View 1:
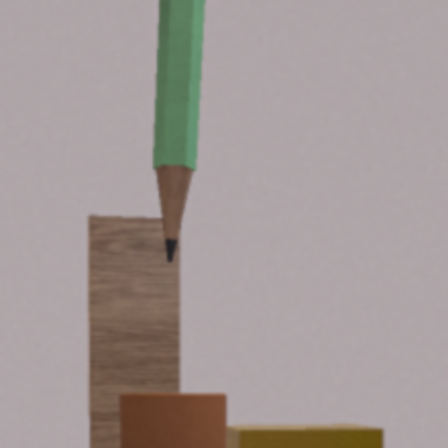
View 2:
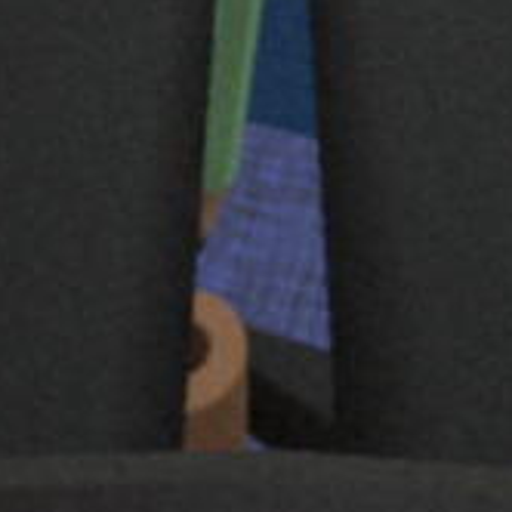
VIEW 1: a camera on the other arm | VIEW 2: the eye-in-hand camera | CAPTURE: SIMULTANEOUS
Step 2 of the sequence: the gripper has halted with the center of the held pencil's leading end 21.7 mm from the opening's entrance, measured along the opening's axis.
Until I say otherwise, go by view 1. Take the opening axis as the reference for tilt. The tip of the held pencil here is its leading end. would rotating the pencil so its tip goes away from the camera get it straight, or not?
no
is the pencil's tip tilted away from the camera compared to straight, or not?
yes
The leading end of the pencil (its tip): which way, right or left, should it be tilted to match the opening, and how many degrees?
Right, 3°
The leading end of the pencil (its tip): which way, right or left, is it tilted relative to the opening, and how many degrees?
Left, 3°
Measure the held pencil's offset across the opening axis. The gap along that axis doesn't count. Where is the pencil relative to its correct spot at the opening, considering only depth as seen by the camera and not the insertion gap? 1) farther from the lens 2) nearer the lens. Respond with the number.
2
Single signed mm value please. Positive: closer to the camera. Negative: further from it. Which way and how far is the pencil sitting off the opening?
4
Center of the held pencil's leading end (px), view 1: (170, 262)
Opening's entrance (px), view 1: (173, 392)
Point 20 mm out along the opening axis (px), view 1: (173, 276)
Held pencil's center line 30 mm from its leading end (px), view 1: (179, 67)
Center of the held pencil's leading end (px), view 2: (200, 250)
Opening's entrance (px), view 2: (184, 346)
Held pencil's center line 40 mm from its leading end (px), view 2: (231, 18)
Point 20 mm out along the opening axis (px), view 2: (180, 246)
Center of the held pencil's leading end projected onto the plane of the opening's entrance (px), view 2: (202, 359)
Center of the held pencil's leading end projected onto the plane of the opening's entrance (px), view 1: (170, 392)
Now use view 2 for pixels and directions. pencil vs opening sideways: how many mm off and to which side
3 mm, right
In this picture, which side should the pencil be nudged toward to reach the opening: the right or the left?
It should be nudged toward the left.
